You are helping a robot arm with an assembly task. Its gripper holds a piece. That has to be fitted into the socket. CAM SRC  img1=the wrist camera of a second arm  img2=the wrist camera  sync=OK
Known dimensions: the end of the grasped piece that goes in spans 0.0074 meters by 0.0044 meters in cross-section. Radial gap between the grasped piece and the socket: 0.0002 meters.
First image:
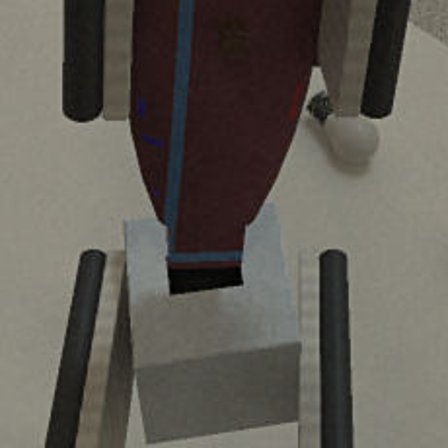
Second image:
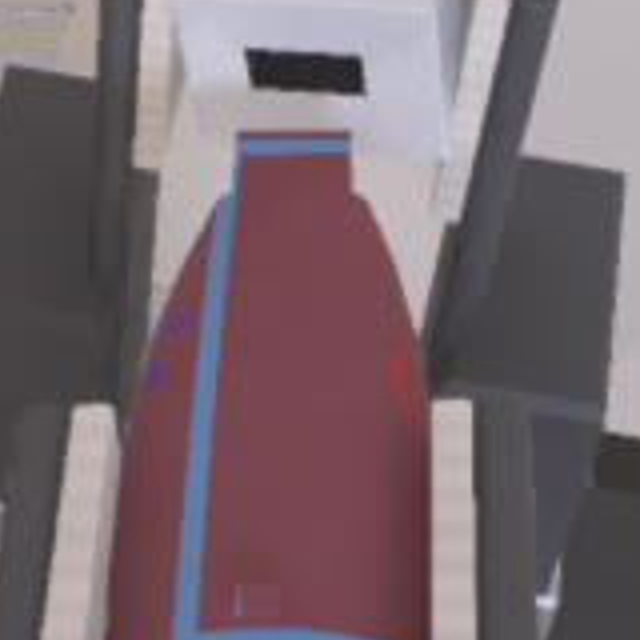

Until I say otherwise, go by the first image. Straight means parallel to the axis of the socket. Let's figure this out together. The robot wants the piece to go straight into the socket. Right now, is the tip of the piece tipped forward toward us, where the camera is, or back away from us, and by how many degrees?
Forward toward us, 13 degrees.
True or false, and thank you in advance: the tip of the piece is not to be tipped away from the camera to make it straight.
False
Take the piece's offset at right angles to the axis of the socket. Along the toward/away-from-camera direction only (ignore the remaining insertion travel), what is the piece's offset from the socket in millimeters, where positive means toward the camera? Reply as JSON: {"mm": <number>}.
{"mm": 1.4}
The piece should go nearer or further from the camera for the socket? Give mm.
Further, 1.4 mm.
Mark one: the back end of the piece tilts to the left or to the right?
right
